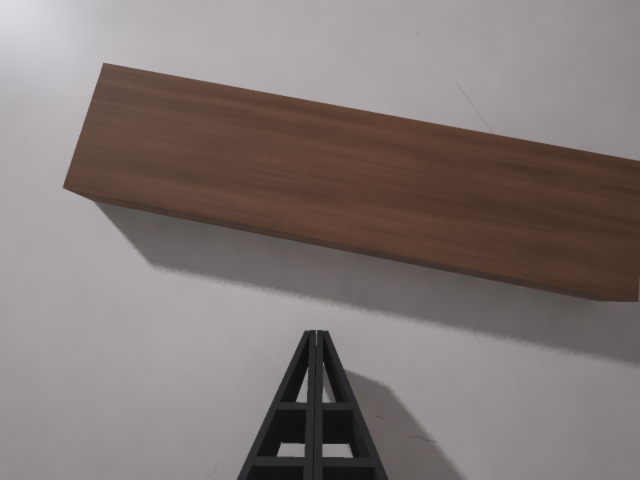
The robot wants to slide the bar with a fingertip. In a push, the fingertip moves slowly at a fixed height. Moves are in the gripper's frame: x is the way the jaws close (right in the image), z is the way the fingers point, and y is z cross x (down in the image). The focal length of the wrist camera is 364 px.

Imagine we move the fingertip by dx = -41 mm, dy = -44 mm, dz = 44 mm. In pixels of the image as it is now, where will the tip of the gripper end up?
[189, 141]

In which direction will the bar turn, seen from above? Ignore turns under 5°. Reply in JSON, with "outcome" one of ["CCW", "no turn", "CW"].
{"outcome": "CW"}

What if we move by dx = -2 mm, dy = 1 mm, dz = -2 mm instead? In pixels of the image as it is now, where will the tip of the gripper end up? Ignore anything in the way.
[310, 353]
